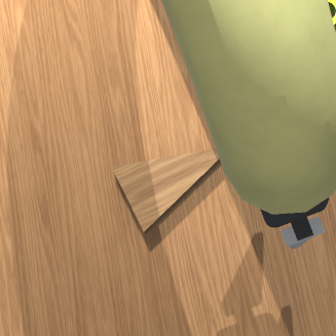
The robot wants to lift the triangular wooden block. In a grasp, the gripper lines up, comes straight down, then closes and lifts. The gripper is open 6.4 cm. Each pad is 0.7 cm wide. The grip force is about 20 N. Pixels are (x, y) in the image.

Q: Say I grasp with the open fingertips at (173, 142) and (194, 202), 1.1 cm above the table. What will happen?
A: It's held firmly, and lifts cleanly.
